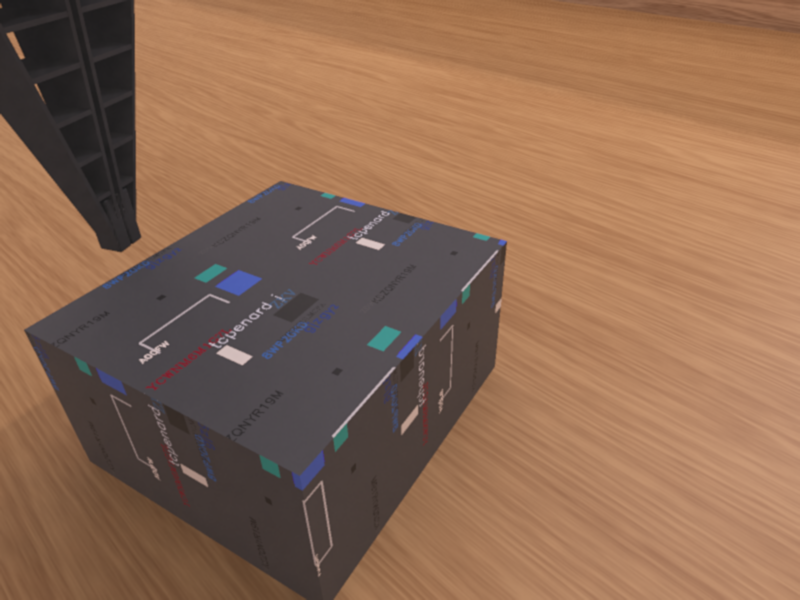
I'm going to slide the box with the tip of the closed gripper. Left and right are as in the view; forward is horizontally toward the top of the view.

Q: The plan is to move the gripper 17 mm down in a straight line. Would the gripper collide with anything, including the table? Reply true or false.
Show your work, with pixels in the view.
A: Path of the gripper's tip: (121, 243) to (133, 276)
Height above the table: 57 mm to 40 mm
Nothing is in the way.
Answer: false
